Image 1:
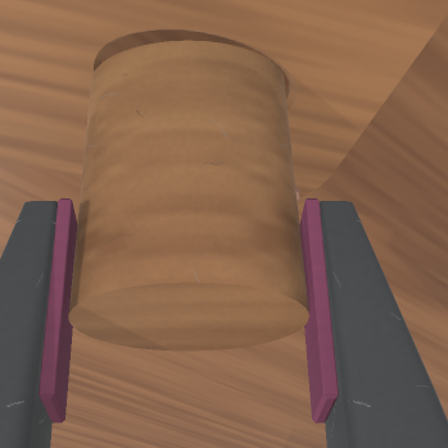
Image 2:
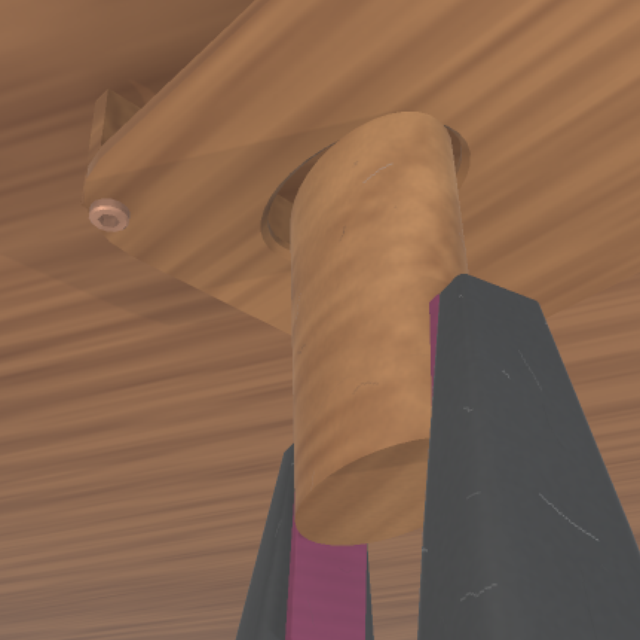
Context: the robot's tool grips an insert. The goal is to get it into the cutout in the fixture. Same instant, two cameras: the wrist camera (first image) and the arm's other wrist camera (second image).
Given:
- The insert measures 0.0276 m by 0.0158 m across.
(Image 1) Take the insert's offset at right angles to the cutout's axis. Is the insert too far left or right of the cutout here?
left

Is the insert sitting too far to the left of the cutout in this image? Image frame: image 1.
Yes

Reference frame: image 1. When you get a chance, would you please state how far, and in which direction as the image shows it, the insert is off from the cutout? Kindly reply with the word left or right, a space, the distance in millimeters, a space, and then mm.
left 1 mm

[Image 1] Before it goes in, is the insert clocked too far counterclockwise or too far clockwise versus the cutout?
counterclockwise
